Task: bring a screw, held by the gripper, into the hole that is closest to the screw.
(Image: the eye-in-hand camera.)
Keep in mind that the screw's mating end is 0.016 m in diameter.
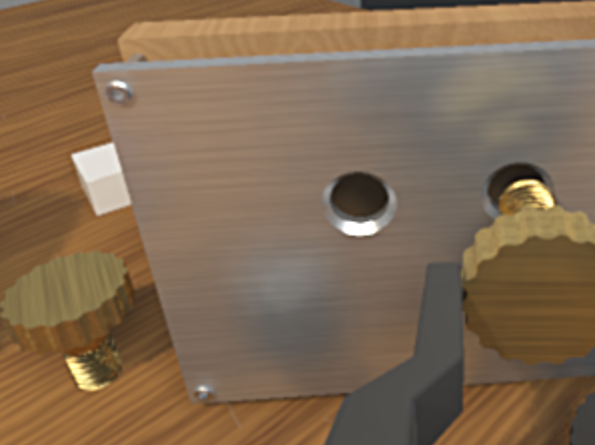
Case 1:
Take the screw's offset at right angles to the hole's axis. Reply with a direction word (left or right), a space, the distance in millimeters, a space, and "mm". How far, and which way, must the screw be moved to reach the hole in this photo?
left 2 mm
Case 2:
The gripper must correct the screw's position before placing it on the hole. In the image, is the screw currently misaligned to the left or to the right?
To the right
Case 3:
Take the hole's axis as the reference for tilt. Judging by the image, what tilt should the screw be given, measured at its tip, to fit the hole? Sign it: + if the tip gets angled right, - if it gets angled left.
-3°
